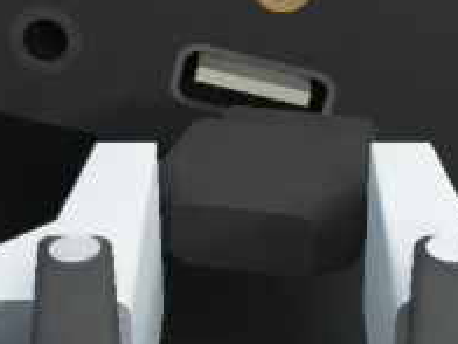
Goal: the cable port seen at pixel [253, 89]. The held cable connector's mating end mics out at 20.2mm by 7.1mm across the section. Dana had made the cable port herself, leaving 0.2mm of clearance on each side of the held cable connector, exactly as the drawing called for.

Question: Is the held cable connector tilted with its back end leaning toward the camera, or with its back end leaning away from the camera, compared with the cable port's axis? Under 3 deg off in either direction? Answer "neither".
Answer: Toward
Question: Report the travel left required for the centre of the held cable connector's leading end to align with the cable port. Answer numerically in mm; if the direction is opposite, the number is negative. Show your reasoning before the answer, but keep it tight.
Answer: Leading end at (299, 136), cable port at (253, 89)
Gap along the axis ≈ 13.9 mm
Pushed straight in, it lands at (296, 91)
Its miss has a component of 43.5 px right
Scale that way ≈ 7.15 px/mm
Offset = 43.5 / 7.15 = 6.1 mm
=> 6.1
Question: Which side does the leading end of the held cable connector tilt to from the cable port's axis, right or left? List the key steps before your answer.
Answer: Leading end at (299, 136)
30 mm back along its center line: (241, 240)
If it were straight, that would be at (306, 259)
The difference has a component of 64.3 px left
At about 9.2 px/mm, that's 64.3 / 9.2 = 7.0 mm
Its back end leans asin(7.0 / 30) = 13° that way, so its leading end points right
=> Right
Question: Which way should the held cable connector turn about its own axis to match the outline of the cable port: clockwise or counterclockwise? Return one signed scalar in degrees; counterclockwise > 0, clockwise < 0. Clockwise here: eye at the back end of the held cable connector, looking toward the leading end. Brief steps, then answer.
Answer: Across its leading end, its midline runs from (224, 128) to (376, 143)
Matched to the cable port, that would run from (226, 110) to (373, 161)
So it's rolled about 14° counterclockwise
=> -14
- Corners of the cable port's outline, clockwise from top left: (186, 47), (331, 82), (317, 129), (174, 95)
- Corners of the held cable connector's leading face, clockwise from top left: (224, 103), (377, 118), (375, 168), (224, 153)
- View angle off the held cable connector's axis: 26 deg
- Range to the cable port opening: 17.5 cm
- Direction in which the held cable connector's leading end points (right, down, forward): [0.23, -0.39, 0.89]
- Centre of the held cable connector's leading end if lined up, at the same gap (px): (252, 133)
